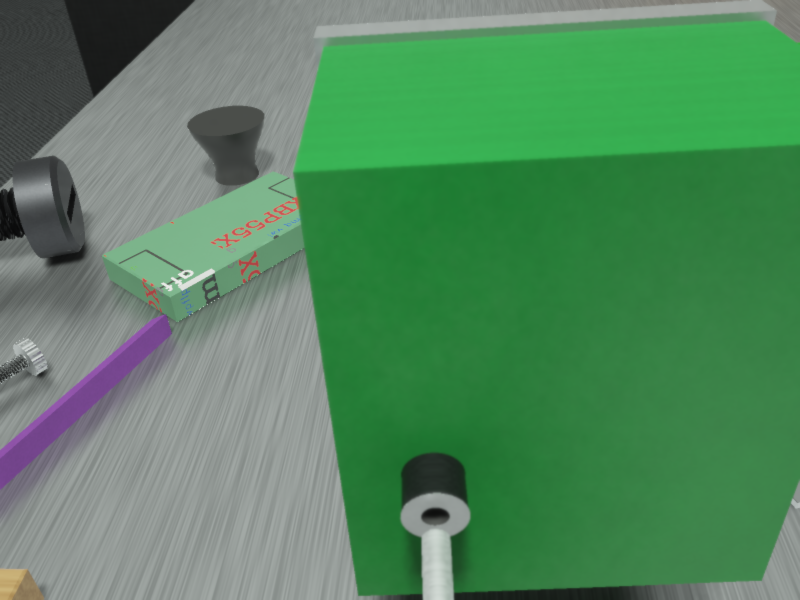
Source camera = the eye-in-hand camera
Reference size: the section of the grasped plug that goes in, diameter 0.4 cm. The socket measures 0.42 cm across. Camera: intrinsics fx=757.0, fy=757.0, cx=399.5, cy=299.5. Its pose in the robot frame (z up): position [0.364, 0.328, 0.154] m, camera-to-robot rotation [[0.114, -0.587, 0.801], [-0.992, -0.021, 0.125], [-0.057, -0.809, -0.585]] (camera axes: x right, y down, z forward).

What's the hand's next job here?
It's lined up and straight, so push it straight in.
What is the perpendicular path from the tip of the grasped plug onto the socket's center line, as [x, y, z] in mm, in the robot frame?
[0.0, -0.1, 0.0]
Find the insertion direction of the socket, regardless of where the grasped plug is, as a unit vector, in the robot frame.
[0.99, 0.12, 0.00]
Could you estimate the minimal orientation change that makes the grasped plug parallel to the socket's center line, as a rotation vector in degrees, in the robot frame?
[0, 0, 1]
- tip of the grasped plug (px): [435, 534]
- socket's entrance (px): [435, 516]
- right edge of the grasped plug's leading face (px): [445, 534]
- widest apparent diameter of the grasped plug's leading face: 20 px
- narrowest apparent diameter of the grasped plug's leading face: 12 px
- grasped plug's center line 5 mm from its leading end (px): [437, 565]
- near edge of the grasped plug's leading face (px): [435, 528]
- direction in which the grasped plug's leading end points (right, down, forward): [0.00, -0.59, 0.81]
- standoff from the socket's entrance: 3.2 mm
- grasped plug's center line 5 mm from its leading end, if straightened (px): [437, 565]
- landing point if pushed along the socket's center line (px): [434, 516]
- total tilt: 1°
